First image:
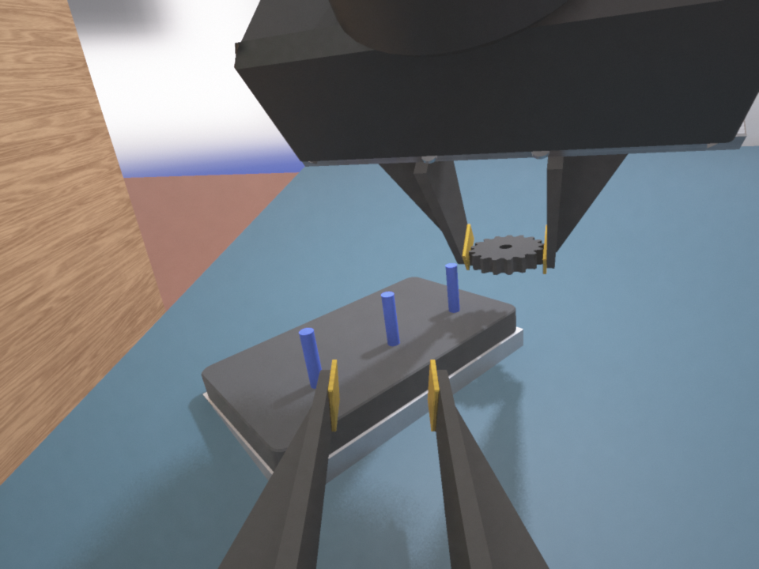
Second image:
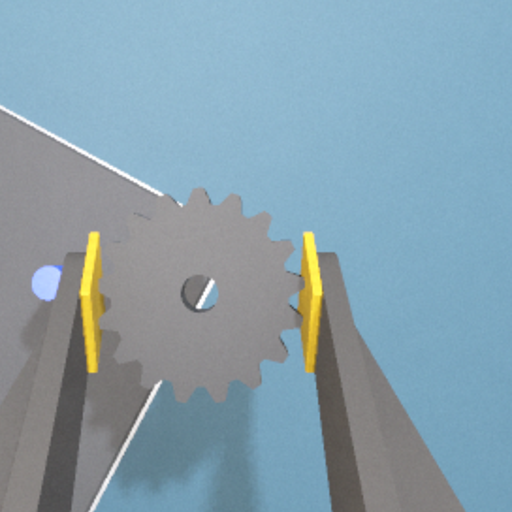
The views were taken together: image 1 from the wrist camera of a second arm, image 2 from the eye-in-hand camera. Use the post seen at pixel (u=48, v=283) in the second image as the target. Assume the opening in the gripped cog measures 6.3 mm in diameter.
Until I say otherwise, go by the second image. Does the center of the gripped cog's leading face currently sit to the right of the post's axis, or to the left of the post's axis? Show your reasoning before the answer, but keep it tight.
Leading end at (202, 290), post at (48, 283)
Gap along the axis ≈ 3.3 mm
Pushed straight on, it lands at (203, 289)
Its miss has a component of 154.8 px right
Scale that way ≈ 5.53 px/mm
Offset = 154.8 / 5.53 = 28.0 mm
Answer: Right
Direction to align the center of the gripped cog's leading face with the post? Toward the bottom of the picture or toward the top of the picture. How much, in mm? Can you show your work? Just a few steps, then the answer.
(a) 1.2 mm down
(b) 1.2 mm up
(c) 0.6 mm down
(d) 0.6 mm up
Leading end at (202, 290), post at (48, 283)
Gap along the axis ≈ 3.3 mm
Pushed straight on, it lands at (203, 289)
Its miss has a component of 6.7 px toward the bottom of the picture
Scale that way ≈ 5.68 px/mm
Offset = 6.7 / 5.68 = 1.2 mm
Answer: b
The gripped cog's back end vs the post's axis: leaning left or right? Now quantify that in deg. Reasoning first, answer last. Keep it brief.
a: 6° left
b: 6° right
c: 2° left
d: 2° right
Leading end at (202, 290)
10 mm back along its center line: (198, 294)
If it were straight, that would be at (200, 293)
The difference has a component of 2.2 px left
At about 6.07 px/mm, that's 2.2 / 6.07 = 0.4 mm
Its back end leans asin(0.4 / 10) = 2° that way, so its leading end points right
Answer: c
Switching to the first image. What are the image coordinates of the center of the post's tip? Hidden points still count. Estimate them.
(451, 265)
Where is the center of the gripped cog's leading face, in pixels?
(506, 260)
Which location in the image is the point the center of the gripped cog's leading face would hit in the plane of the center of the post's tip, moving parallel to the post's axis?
(506, 267)
